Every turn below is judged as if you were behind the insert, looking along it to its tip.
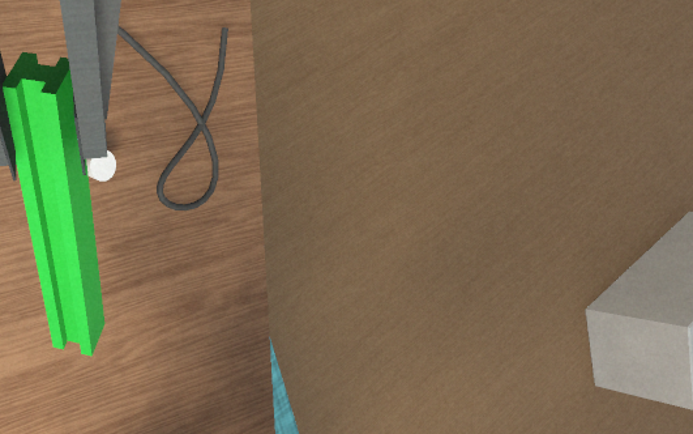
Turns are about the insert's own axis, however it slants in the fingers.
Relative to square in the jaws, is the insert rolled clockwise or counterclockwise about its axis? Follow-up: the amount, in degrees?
clockwise, 20.2°

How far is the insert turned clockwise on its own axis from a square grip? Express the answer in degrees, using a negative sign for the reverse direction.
20.2
